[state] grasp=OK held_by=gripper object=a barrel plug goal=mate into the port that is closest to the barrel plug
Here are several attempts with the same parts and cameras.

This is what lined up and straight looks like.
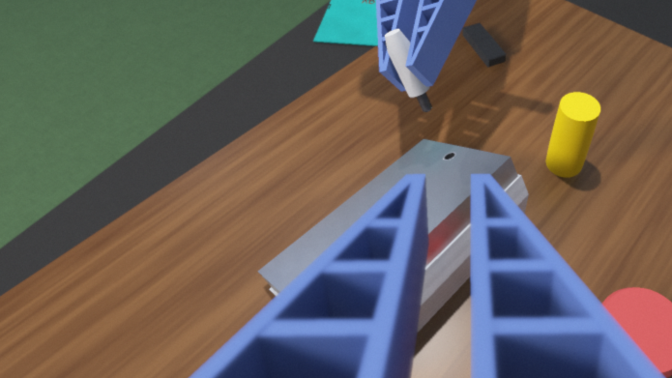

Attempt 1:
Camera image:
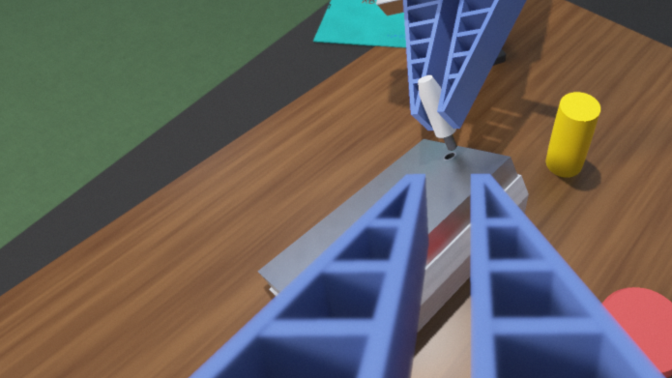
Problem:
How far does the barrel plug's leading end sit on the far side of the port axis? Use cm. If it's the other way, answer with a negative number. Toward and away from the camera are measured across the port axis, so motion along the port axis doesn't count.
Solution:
0.09
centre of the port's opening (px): x=449, y=156

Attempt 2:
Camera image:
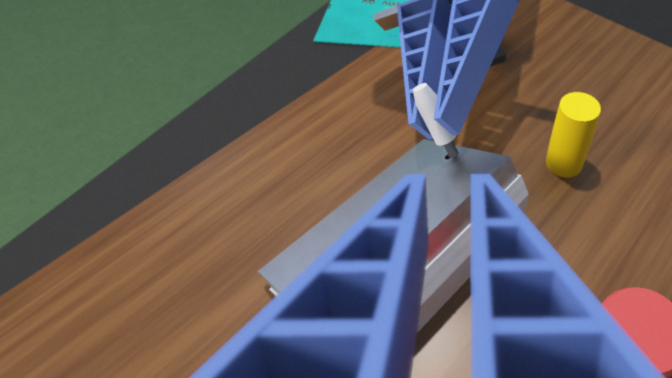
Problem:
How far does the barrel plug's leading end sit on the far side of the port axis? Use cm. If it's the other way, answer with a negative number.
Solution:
-0.39
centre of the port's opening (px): x=449, y=156

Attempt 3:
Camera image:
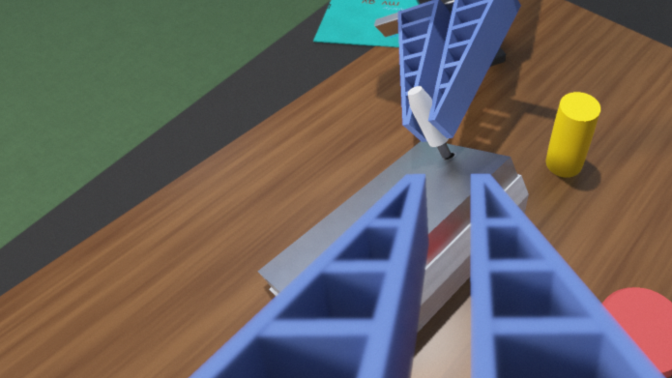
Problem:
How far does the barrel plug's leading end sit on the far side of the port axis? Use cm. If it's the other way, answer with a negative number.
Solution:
0.09
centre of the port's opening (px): x=449, y=156

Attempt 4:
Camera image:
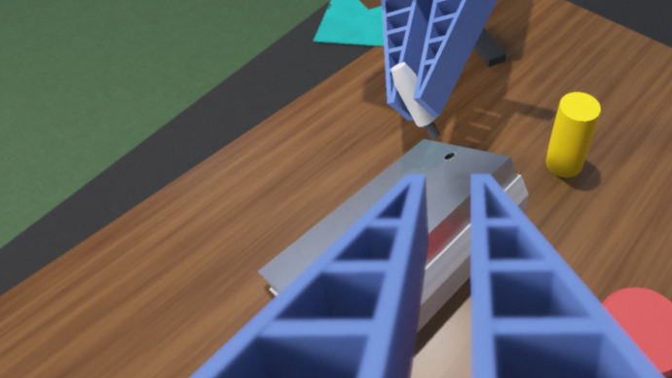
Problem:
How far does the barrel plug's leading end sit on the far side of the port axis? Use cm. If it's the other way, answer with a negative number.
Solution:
-0.13
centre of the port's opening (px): x=449, y=156

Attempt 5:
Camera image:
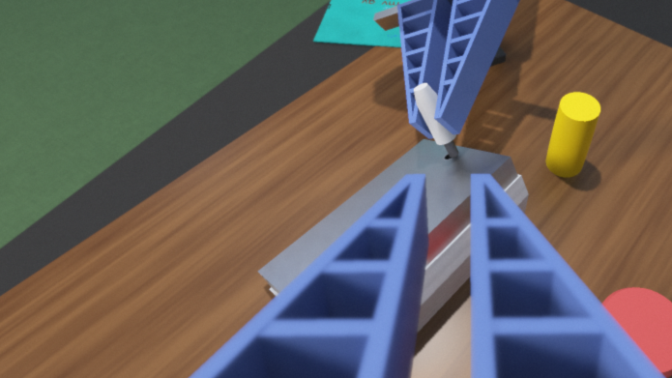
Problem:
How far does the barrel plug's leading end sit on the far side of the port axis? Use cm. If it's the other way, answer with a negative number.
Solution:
-0.25
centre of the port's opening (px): x=449, y=156

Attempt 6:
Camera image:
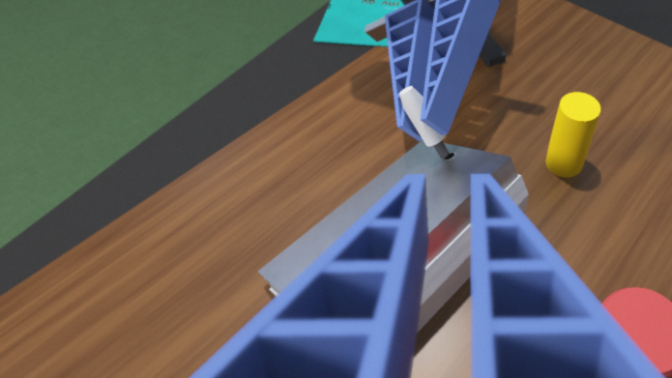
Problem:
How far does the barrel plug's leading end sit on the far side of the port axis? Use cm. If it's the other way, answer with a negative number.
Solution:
0.14
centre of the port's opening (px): x=449, y=156

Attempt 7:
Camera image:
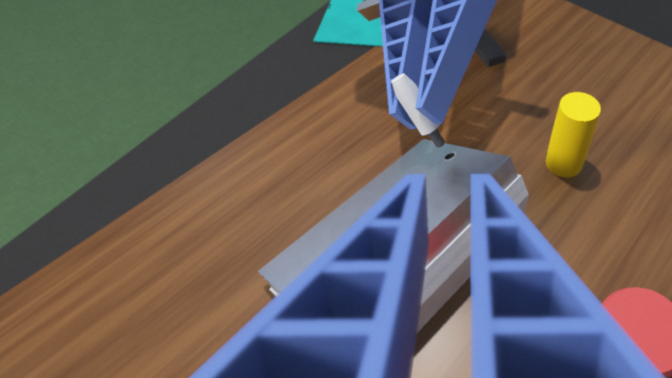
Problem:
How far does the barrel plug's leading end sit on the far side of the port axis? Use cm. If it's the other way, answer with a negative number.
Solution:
-0.04
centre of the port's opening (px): x=449, y=156
